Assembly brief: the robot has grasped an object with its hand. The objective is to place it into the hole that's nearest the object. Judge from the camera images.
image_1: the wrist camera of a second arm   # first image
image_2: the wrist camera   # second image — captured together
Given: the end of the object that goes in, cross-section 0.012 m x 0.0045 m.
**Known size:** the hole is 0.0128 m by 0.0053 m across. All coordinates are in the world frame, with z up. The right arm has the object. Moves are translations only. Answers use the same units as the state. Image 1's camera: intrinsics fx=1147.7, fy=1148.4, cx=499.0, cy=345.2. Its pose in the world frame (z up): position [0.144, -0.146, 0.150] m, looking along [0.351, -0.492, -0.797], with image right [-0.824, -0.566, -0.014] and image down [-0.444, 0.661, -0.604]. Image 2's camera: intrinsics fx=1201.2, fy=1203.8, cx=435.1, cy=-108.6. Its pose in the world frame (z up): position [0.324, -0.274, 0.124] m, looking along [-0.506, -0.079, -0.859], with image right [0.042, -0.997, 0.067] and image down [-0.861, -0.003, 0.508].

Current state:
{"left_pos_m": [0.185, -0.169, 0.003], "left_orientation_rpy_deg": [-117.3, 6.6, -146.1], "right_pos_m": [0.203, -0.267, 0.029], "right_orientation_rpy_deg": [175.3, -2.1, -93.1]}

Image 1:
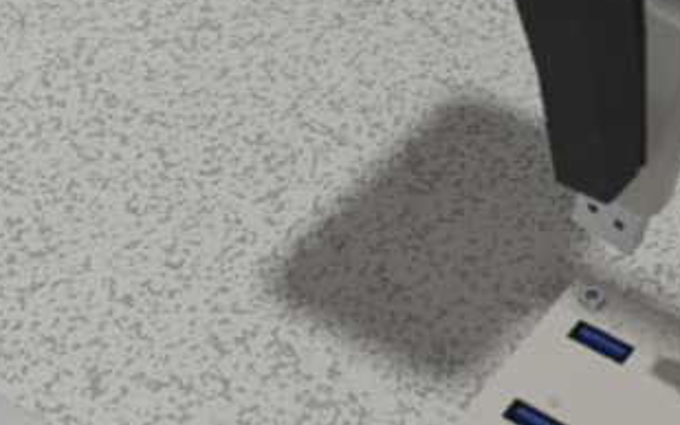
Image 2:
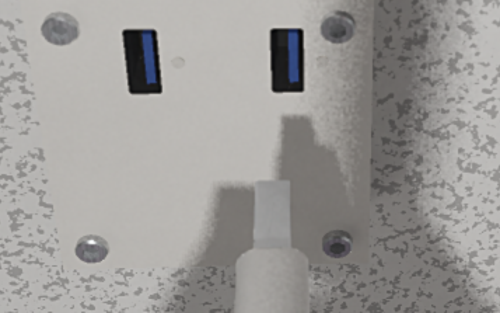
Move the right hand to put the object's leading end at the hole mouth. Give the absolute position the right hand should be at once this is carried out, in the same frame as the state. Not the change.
[0.203, -0.268, -0.003]

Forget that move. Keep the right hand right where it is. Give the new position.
[0.203, -0.267, 0.029]
